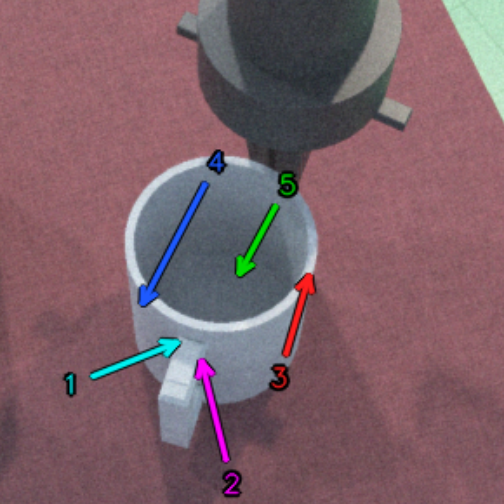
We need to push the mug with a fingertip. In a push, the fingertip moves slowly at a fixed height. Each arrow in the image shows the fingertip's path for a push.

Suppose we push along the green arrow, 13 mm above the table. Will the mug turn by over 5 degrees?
No.
